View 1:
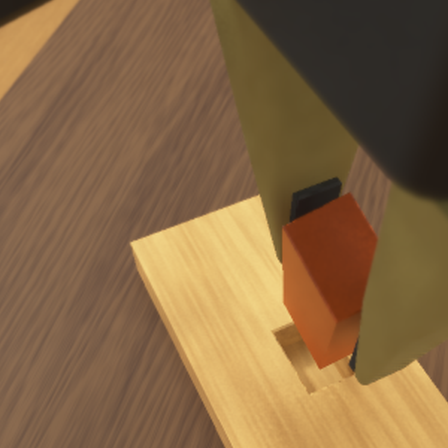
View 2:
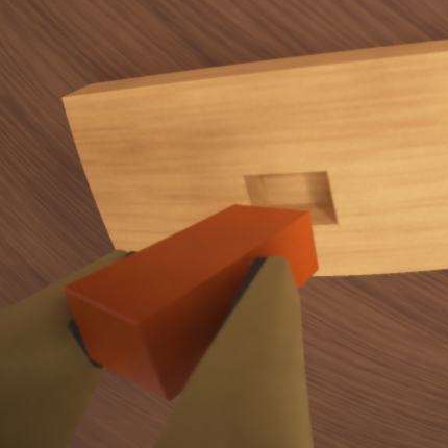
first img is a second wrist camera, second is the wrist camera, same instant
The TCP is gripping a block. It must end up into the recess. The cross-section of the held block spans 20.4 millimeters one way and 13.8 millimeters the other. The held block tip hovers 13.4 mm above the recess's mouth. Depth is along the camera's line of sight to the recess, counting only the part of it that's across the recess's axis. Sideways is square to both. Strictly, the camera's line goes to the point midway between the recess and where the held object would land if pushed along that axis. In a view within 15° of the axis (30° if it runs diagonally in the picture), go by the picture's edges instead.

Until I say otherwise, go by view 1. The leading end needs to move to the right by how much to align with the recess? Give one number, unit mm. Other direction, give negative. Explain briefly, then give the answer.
Leading end at (324, 324), recess at (314, 351)
Gap along the axis ≈ 13.4 mm
Pushed straight in, it lands at (318, 349)
Its miss has a component of 3.1 px to the right
Scale that way ≈ 3.57 px/mm
Offset = 3.1 / 3.57 = 0.9 mm
Final answer: -0.9
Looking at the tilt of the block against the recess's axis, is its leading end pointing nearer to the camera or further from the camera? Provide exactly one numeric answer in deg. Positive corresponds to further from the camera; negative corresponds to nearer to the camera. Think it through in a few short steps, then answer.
If it were straight, the block would be seen about 34° from end-on
It's seen about 15° from end-on
Its back end leans 34 - 15 = 19° nearer to the camera, so its leading end points further from the camera
Final answer: +19
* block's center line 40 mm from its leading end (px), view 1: (339, 271)
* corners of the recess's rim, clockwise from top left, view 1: (273, 331), (319, 312), (358, 371), (310, 393)
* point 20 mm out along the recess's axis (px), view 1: (324, 311)
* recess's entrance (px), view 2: (289, 202)
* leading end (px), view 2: (275, 235)
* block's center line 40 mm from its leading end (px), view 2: (146, 320)
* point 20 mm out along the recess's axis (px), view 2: (266, 248)
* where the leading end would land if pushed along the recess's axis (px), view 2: (290, 206)
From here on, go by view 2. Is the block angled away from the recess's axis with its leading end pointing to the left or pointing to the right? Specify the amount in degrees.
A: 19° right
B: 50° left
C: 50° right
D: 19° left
A
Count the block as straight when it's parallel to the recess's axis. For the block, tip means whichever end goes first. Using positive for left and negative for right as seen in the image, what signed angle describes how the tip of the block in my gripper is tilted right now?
-19°
